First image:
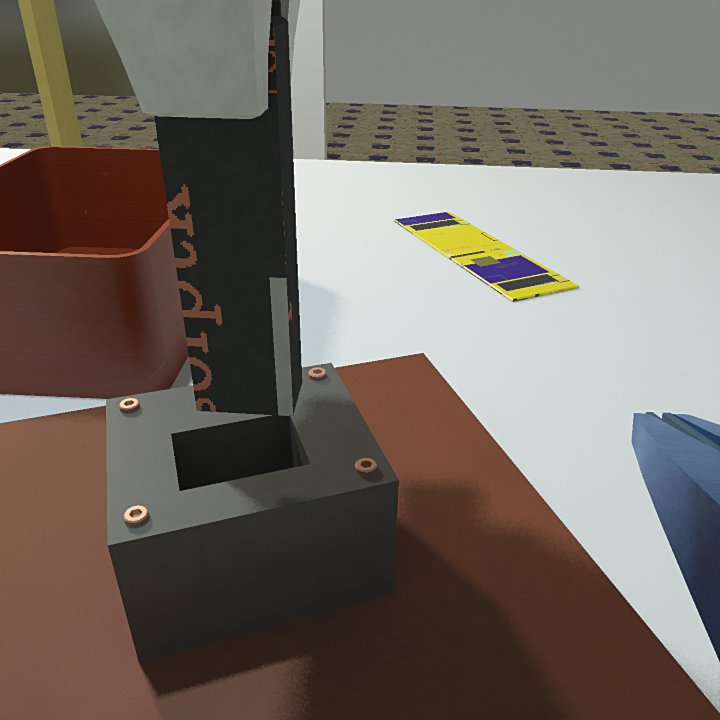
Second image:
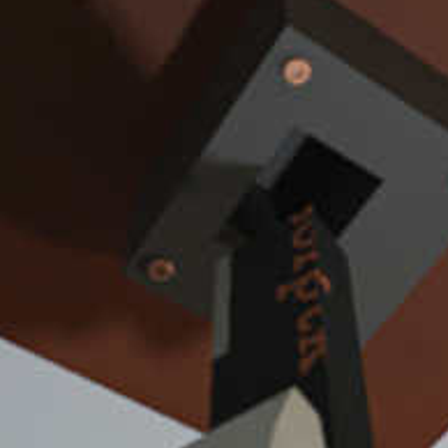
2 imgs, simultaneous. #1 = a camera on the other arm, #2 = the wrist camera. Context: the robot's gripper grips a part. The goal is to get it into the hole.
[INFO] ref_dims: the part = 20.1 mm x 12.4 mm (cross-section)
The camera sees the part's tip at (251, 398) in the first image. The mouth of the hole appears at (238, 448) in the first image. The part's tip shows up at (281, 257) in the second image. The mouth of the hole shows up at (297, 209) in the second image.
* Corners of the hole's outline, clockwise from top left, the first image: (170, 433), (288, 412), (310, 464), (179, 491)
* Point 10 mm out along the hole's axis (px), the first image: (234, 412)
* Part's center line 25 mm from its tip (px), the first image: (242, 292)
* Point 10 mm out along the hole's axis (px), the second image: (299, 235)
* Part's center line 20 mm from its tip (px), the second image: (284, 318)
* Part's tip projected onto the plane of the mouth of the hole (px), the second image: (280, 220)
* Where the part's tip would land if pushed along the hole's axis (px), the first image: (256, 449)
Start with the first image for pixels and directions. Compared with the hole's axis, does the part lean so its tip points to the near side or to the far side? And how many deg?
0°
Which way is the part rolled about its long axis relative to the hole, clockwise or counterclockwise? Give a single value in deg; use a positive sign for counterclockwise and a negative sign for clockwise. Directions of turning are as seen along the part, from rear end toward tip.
-23
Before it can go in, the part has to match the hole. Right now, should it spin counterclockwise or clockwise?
counterclockwise
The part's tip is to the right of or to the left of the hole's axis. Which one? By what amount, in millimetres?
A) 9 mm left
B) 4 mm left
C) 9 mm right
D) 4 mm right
D
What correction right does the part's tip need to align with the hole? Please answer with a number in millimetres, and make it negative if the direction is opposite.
-4
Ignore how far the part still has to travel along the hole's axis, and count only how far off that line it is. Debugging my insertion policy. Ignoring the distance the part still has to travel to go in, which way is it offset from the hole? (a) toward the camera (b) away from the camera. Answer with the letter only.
a
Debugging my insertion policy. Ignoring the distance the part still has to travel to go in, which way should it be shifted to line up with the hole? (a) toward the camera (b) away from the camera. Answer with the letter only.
b
